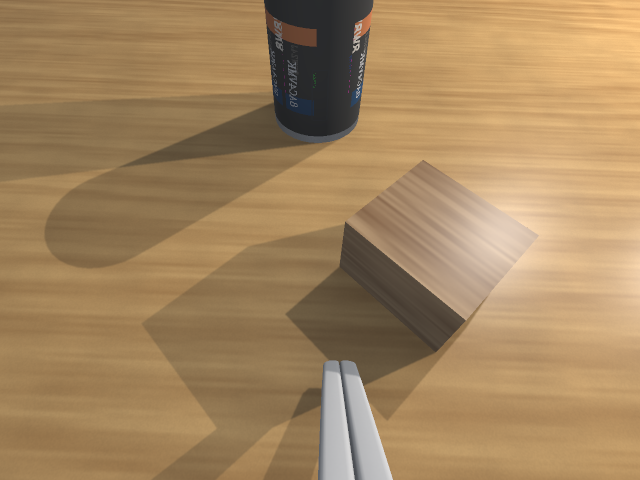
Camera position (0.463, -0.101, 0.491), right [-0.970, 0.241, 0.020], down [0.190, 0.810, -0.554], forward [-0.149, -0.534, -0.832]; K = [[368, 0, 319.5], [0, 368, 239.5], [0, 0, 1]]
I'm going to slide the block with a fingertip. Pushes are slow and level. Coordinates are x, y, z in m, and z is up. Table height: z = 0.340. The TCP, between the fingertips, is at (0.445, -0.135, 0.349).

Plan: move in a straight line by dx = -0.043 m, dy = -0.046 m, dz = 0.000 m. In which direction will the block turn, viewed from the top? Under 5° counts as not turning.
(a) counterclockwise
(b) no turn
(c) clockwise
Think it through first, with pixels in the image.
The push goes from (339, 365) to (401, 244).
In the image, it goes mostly up.
The center of mass is at (429, 252). Projected to the push's height, it's at (424, 262).
The push's line passes left of the center of mass.
Pushing up, left of the center of mass, turns it clockwise.
Answer: c
